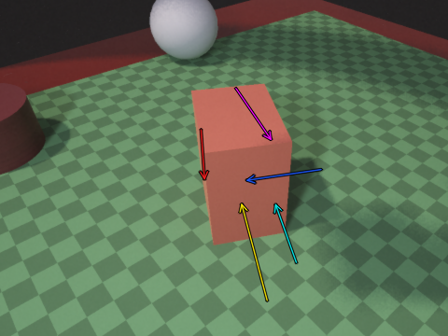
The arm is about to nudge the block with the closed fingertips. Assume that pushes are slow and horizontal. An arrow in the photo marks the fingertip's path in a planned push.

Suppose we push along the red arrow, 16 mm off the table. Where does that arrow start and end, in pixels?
From (201, 129) to (204, 178)

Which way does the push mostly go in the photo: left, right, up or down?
down

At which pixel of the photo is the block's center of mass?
(239, 163)

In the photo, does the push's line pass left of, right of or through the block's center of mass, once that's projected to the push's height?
Left of it

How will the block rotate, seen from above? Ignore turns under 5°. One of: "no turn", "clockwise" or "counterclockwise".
counterclockwise
